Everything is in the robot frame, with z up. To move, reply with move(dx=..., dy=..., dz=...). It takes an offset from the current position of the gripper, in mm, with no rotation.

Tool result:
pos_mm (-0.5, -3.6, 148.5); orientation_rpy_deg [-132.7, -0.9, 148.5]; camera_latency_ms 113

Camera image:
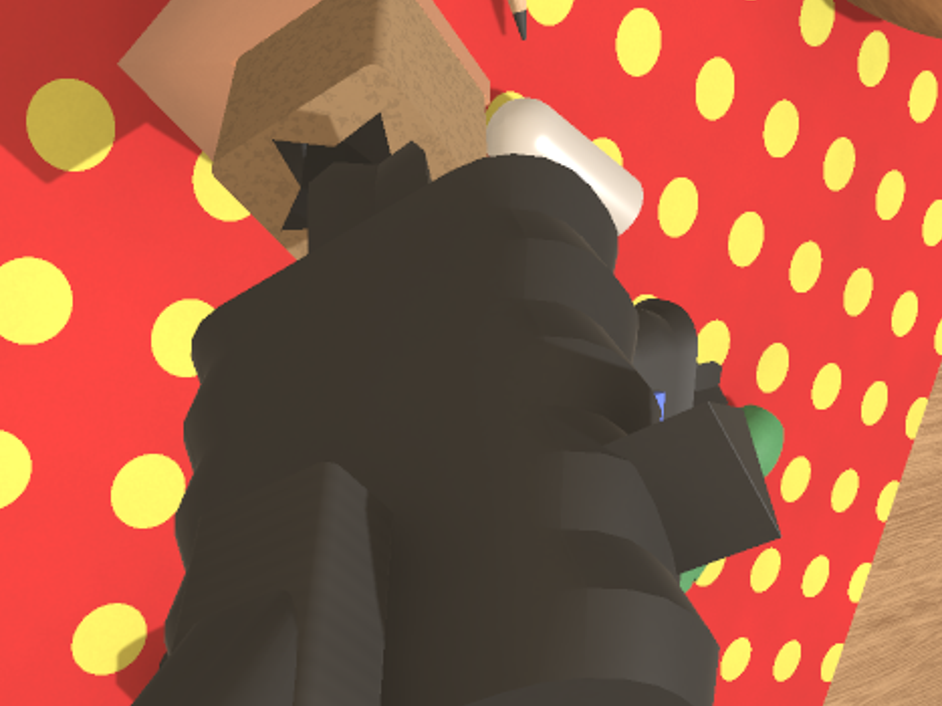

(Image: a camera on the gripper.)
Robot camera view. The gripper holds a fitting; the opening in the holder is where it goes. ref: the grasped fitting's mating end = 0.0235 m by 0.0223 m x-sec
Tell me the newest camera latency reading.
113 ms
